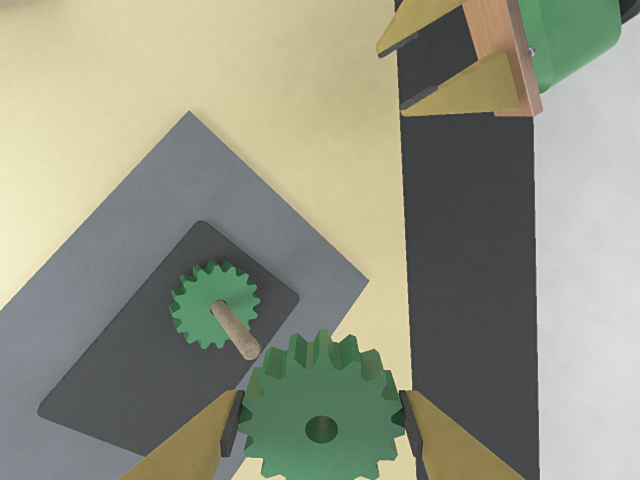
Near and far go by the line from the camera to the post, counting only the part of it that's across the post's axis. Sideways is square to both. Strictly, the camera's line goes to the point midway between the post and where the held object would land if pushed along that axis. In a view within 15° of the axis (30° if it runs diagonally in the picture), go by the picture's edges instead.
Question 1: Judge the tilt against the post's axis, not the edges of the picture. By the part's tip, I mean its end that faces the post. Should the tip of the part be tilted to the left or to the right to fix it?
The tip should be tilted to the left.

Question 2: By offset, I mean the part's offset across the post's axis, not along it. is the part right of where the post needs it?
yes

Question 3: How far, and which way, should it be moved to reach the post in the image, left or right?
7.1 mm left

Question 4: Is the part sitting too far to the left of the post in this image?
No
